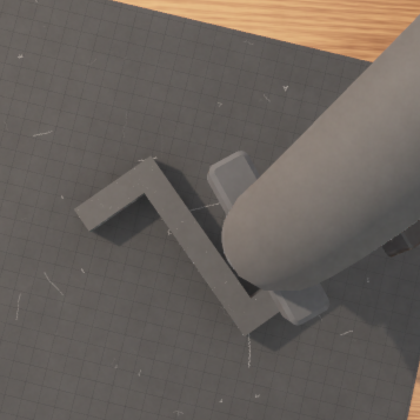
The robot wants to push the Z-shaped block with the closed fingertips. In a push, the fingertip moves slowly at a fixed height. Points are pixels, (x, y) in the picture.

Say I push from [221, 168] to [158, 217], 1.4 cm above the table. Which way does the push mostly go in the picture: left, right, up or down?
left

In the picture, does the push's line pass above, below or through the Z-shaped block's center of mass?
Above it

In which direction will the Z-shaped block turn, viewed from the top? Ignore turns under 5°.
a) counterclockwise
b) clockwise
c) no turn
a
